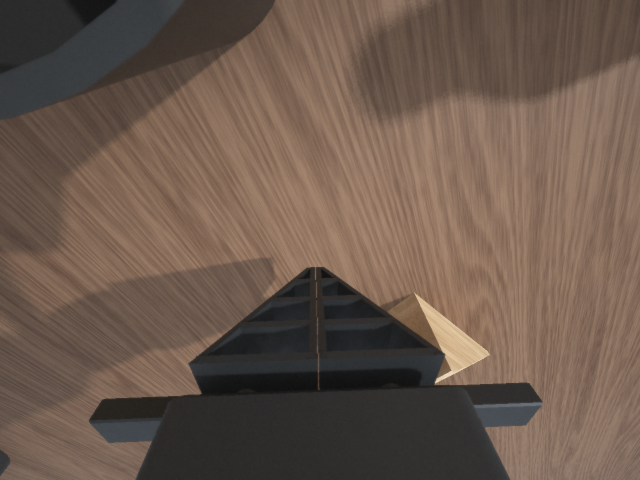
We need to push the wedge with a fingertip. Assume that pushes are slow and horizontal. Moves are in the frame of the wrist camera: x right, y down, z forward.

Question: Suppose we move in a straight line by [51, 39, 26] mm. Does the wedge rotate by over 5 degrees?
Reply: No.

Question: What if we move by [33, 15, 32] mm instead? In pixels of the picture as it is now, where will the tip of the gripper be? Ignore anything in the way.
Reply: [374, 298]
